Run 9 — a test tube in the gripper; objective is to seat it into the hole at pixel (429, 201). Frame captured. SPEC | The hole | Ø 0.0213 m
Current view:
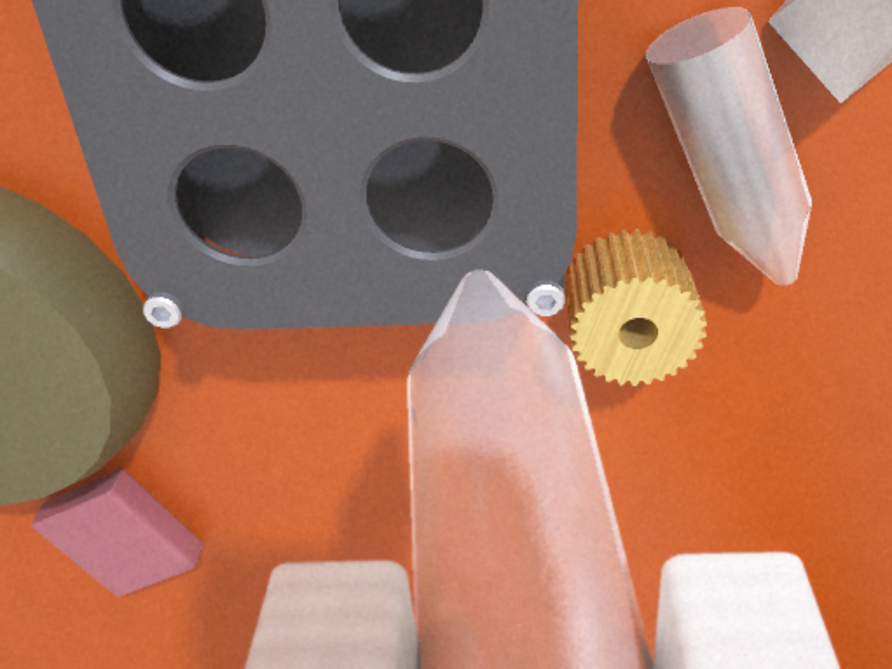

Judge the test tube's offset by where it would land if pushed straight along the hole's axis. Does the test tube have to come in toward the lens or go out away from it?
out
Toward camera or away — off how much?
10 mm toward the camera.
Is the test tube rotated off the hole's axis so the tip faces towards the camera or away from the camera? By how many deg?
5.3° towards
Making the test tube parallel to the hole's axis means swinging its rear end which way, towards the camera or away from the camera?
towards
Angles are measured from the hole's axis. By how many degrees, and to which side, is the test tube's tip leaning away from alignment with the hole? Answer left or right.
7.5 degrees, left
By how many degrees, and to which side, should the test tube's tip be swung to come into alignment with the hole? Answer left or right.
7.5 degrees, right
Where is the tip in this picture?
(478, 284)
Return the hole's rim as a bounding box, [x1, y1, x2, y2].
[365, 143, 492, 255]
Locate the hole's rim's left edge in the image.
(365, 193)
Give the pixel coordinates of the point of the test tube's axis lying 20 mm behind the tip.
(496, 408)
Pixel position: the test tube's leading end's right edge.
(497, 284)
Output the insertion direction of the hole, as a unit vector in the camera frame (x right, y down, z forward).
[0.01, -0.53, 0.85]
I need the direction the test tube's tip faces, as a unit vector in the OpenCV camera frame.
[-0.11, -0.61, 0.78]
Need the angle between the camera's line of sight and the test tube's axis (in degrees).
40.5
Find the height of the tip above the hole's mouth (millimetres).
37
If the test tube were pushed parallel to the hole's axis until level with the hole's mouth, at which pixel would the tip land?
(485, 154)
